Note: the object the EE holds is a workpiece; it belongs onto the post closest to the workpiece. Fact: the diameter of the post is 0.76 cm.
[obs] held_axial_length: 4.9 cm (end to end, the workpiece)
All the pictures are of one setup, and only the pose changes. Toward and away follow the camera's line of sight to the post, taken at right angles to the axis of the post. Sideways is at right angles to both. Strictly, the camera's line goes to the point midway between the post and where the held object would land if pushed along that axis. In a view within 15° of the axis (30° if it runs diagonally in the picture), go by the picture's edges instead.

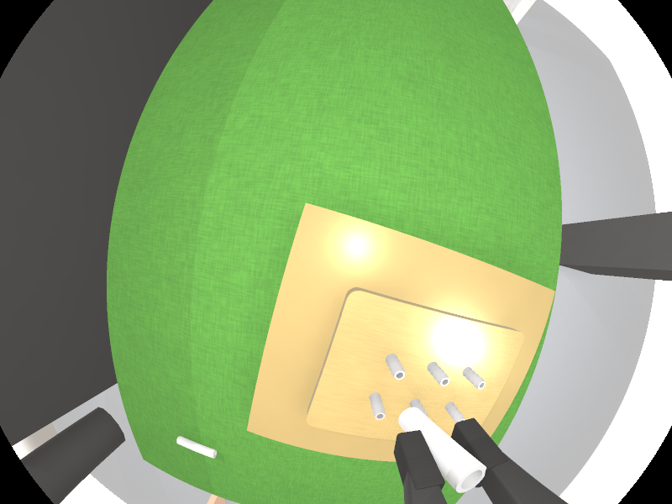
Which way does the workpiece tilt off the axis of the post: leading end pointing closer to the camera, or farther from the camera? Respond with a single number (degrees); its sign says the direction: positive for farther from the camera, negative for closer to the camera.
5
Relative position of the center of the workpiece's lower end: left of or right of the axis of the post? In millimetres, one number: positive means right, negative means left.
-5

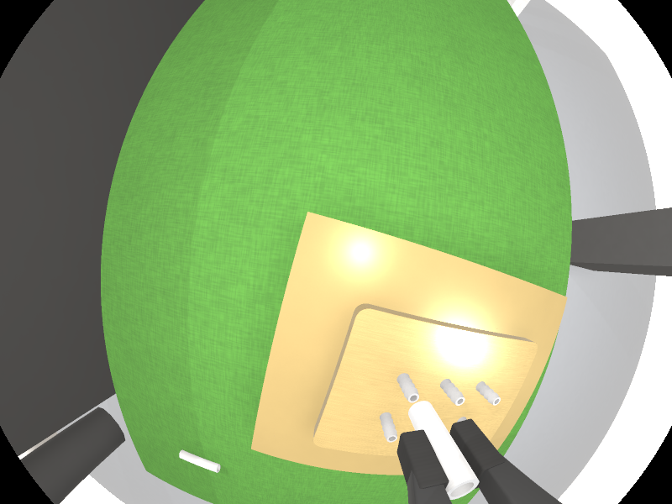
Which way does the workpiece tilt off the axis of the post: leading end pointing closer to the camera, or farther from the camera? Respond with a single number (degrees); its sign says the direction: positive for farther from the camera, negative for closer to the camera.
0
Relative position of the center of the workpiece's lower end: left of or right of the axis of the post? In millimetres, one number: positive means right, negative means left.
0

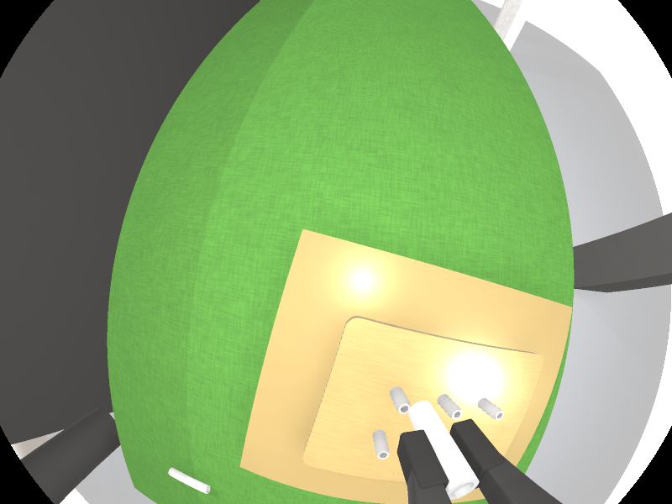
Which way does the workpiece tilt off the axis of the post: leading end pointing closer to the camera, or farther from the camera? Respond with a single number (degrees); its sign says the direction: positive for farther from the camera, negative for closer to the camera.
-11
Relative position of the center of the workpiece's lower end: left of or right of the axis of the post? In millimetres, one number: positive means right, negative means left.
6

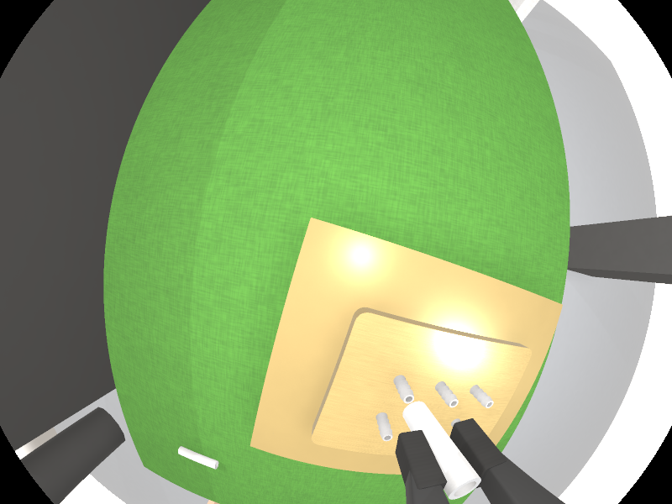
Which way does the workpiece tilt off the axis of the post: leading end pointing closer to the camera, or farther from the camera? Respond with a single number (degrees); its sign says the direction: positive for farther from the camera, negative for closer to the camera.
-3
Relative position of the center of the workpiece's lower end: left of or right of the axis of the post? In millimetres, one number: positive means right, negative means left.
0

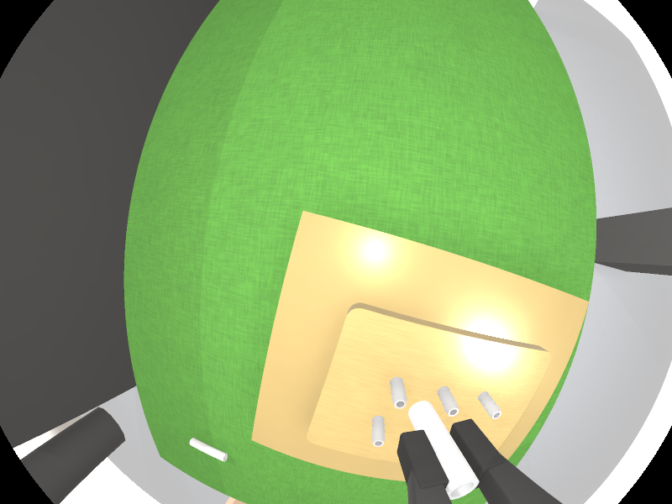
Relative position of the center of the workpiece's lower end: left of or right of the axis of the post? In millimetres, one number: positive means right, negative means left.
8
